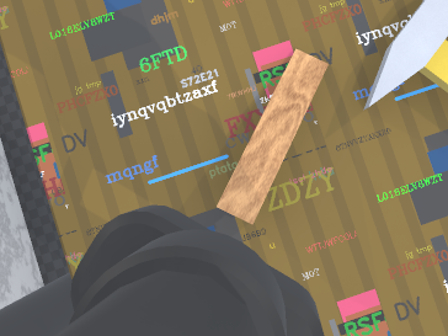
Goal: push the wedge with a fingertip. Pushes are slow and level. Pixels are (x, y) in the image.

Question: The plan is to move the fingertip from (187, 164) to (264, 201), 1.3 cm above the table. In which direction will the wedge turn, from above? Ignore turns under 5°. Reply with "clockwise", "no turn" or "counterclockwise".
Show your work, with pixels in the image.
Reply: In the image, it goes mostly right.
The center of mass is at (264, 154).
The push's line passes below the center of mass.
Pushing right, below the center of mass, turns it counterclockwise.
Answer: counterclockwise
